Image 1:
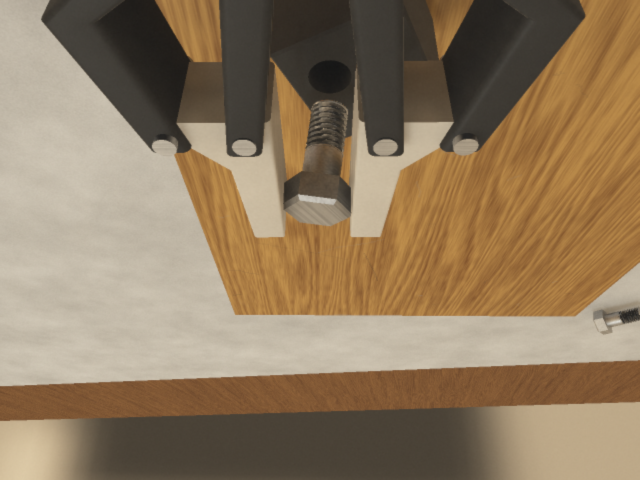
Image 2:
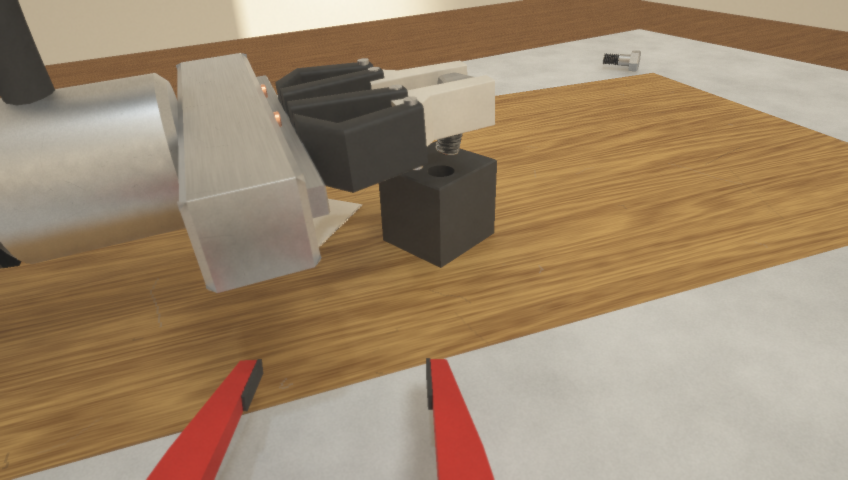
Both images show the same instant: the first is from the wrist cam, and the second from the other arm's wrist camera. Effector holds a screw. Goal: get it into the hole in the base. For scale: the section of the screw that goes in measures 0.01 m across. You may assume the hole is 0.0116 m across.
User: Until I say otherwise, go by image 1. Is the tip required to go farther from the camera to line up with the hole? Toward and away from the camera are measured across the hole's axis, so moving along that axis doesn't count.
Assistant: no

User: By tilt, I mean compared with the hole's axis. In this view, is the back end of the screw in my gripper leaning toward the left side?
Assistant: Yes

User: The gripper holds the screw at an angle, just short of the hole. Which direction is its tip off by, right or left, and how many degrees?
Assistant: Right, 7 degrees

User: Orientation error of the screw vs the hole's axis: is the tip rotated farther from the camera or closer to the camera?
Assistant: closer

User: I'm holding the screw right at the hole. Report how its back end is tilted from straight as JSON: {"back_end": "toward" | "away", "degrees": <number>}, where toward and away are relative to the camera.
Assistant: {"back_end": "away", "degrees": 9}

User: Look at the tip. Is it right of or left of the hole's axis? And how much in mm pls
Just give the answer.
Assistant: 0.0 mm
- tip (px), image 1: (330, 109)
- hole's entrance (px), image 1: (329, 77)
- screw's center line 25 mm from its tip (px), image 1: (318, 195)
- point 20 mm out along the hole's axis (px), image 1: (330, 135)
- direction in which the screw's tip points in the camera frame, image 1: [0.12, -0.93, 0.34]
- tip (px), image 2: (447, 150)
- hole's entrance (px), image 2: (440, 171)
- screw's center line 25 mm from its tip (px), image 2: (459, 91)
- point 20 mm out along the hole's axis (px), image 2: (440, 125)
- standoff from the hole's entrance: 8.8 mm
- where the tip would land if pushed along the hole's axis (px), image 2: (447, 169)
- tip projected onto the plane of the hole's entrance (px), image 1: (329, 85)
